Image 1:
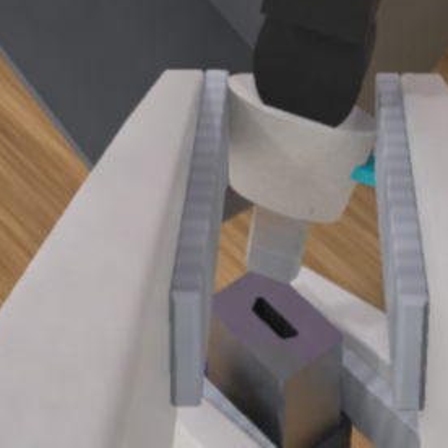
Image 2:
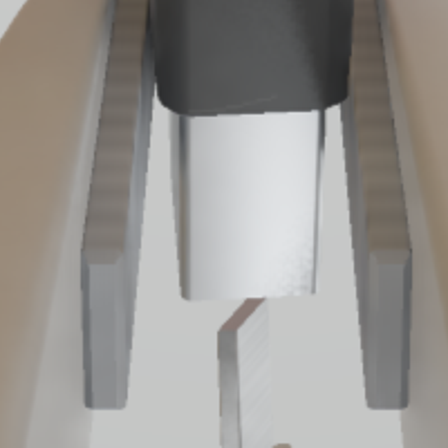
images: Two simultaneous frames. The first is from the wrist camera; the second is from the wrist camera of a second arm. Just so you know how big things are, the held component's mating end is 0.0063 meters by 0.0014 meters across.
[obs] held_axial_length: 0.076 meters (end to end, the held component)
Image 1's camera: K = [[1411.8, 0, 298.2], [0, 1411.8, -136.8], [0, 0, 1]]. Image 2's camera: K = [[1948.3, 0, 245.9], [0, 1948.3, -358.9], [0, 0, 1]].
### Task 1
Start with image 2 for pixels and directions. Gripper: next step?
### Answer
Swing the held component's tail end 3 degrees to the left and 11 degrees further from the camera, pivoting on its tip. Turn it 32 degrees clockwise, as seen from its tail end. Then slide it straight in.
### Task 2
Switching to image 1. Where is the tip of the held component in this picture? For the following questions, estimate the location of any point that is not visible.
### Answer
(269, 272)
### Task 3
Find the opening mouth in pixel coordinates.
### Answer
(273, 319)
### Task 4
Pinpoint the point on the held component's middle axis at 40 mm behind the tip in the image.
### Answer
(315, 47)
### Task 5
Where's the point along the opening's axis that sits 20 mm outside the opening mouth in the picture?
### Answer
(272, 198)
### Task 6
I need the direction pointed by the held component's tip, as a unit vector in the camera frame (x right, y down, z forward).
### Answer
[-0.12, 0.72, 0.68]
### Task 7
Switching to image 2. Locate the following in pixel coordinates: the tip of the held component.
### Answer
(244, 311)
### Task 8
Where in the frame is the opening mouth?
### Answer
(241, 224)
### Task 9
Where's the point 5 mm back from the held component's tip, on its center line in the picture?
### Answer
(246, 372)
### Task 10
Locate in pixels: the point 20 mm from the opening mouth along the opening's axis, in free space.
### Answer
(239, 434)
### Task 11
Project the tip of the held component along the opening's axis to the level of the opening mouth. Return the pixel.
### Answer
(246, 222)
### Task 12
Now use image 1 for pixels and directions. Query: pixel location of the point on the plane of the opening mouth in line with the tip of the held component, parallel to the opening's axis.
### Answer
(270, 319)
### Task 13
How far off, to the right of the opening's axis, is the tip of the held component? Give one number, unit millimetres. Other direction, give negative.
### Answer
-0.4
